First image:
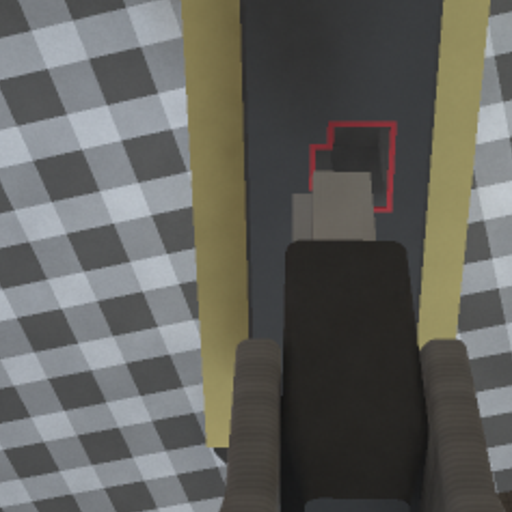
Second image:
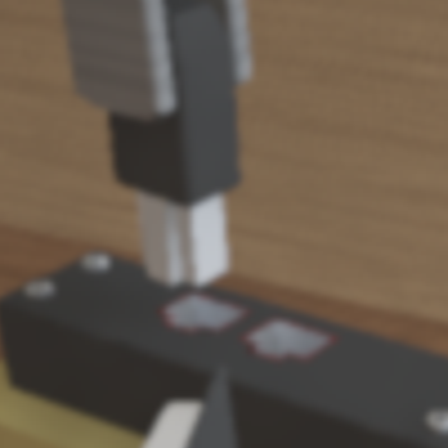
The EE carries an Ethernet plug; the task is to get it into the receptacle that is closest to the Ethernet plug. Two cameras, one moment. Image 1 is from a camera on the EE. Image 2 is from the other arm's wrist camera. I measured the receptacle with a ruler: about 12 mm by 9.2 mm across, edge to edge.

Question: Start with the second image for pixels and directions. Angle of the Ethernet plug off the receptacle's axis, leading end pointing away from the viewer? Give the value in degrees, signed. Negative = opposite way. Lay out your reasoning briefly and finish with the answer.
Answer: Leading end at (185, 268)
30 mm back along its center line: (170, 93)
If it were straight, that would be at (162, 90)
The difference has a component of 3.1 px toward the viewer
At about 2.11 px/mm, that's 3.1 / 2.11 = 1.5 mm
Its tail end leans asin(1.5 / 30) = 3° that way, so its leading end points away from the viewer
Final answer: +3
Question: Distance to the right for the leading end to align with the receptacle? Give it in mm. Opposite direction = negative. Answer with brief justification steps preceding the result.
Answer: Leading end at (185, 268), receptacle at (204, 312)
Gap along the axis ≈ 9.3 mm
Pushed straight in, it lands at (192, 319)
Its miss has a component of 13.1 px to the left
Scale that way ≈ 6.26 px/mm
Offset = 13.1 / 6.26 = 2.1 mm
Final answer: +2.1
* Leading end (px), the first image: (339, 209)
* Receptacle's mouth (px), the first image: (360, 167)
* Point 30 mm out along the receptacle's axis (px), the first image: (376, 326)
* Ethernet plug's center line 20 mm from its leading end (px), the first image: (344, 331)
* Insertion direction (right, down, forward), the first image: [-0.01, -0.49, 0.87]
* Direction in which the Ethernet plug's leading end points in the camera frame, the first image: [0.00, -0.55, 0.84]
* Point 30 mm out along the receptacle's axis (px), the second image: (183, 141)
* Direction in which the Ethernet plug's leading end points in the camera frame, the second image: [-0.06, 0.87, 0.49]
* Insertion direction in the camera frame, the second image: [-0.01, 0.89, 0.46]
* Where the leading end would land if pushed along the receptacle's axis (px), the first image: (336, 167)
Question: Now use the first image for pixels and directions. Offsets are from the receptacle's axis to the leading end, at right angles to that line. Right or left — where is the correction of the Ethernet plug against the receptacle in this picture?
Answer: Right
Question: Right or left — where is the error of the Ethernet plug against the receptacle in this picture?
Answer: Left
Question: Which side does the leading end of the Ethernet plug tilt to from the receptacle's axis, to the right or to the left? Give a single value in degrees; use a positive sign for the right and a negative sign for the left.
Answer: +1
